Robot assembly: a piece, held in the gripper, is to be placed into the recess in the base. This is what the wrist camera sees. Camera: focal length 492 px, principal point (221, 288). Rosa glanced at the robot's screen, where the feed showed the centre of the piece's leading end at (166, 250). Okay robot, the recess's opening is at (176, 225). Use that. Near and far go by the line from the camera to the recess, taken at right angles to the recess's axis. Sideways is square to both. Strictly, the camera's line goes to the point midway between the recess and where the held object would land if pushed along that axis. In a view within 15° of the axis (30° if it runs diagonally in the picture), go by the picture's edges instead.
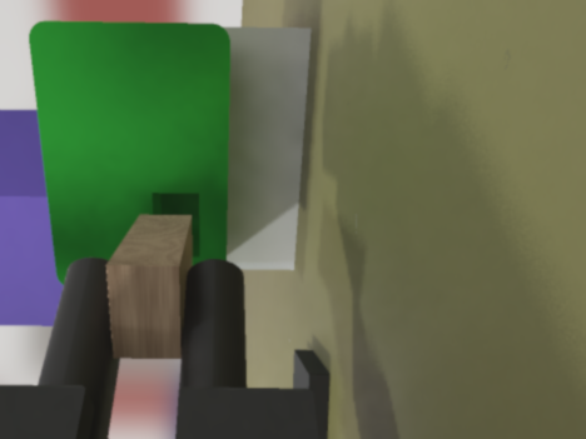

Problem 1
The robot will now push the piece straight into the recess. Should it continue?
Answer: Yes. It's lined up and straight, so push it straight in.
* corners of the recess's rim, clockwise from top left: (152, 192), (199, 193), (199, 257), (154, 256)
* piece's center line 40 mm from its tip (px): (147, 307)
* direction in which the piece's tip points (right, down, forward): [0.00, -0.37, 0.93]
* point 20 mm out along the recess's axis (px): (170, 242)
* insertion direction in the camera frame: [0.00, -0.37, 0.93]
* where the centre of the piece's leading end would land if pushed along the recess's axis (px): (175, 226)
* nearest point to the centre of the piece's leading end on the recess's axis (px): (167, 250)
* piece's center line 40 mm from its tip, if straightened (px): (146, 306)
